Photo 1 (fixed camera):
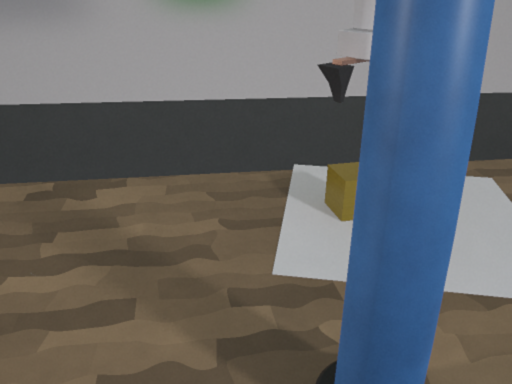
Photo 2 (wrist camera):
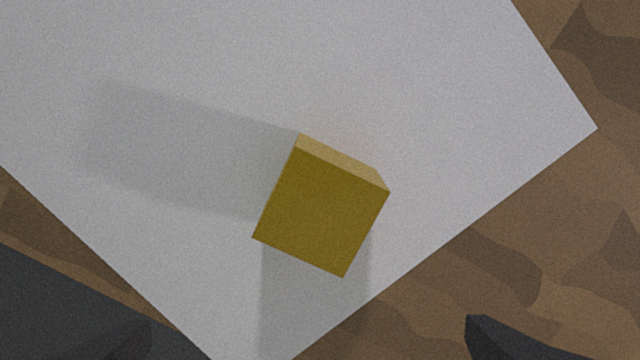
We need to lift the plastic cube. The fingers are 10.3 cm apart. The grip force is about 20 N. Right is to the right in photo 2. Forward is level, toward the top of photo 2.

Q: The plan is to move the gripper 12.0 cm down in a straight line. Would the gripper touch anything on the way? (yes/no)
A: no
